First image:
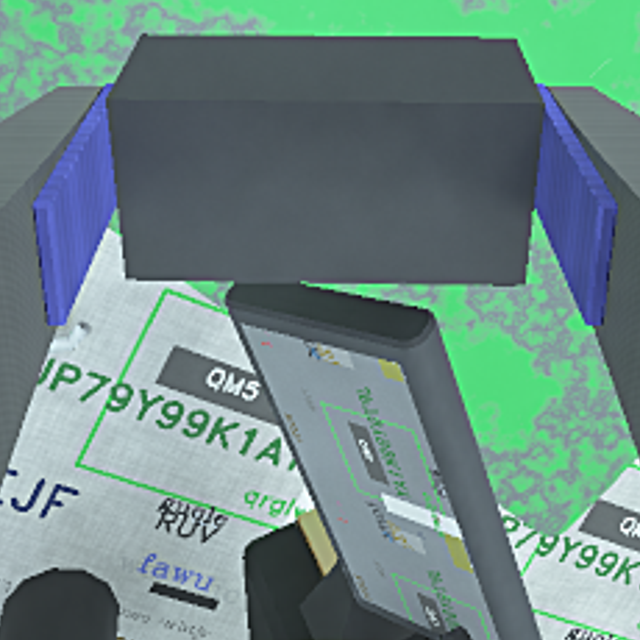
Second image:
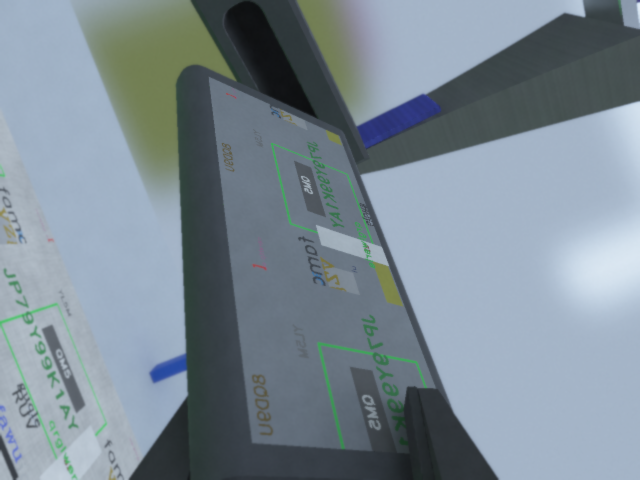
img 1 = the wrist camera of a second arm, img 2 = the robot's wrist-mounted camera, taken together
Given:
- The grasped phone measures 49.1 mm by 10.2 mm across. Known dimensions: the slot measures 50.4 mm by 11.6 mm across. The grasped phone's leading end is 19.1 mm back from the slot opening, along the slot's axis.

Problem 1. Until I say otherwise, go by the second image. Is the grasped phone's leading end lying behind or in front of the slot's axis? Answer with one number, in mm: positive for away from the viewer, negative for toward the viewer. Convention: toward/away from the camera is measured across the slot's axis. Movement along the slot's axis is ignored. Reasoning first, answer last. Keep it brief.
The second image: tip at (266, 113), slot at (279, 87)
The first image: tip at (321, 304), slot at (321, 236)
Let g be the gap along the axis, d the offset away from the second image's camera, and s the offset to the right in the second image
s ≈ -3.9 mm
In the second image it looks 6.4 mm out along the axis: 0.26 g + 0.96 d + 0.04 s = 6.4
In the first image it looks 13.0 mm out along the axis: 0.81 g - 0.25 d + 0.53 s = 13.0
Solving: g = 19.1 mm, d = 1.7 mm
=> 1.7
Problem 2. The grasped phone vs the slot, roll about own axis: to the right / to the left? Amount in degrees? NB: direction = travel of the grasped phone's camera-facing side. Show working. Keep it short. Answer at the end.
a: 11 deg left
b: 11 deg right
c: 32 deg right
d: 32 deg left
Across its tip, its midline runs from (182, 76) to (336, 144)
Matched to the slot, that would run from (218, 39) to (303, 171)
So it's rolled about 32° to the left
=> d
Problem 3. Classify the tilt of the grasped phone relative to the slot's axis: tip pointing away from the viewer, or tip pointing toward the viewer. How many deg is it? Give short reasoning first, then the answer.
If it were straight, the grasped phone would be seen about 18° from end-on
It's seen about 34° from end-on
Its rear end leans 34 - 18 = 16° away from the viewer, so its tip points toward the viewer
=> 16 deg toward
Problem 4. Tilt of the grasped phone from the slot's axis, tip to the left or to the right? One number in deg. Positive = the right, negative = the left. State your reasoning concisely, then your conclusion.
Tip at (266, 113)
50 mm back along its center line: (299, 250)
If it were straight, that would be at (265, 197)
The difference has a component of 32.8 px to the right
At about 5.15 px/mm, that's 32.8 / 5.15 = 6.4 mm
Its rear end leans asin(6.4 / 50) = 7° that way, so its tip points to the left
=> -7
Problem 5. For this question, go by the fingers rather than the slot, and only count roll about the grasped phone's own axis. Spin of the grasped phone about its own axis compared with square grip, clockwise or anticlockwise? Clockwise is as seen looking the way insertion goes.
clockwise
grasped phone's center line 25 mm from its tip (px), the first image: (357, 397)
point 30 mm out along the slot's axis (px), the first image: (322, 363)
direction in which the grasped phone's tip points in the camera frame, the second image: [-0.20, -0.72, 0.67]
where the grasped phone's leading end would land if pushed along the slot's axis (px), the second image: (266, 93)
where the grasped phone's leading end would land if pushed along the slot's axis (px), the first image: (320, 222)
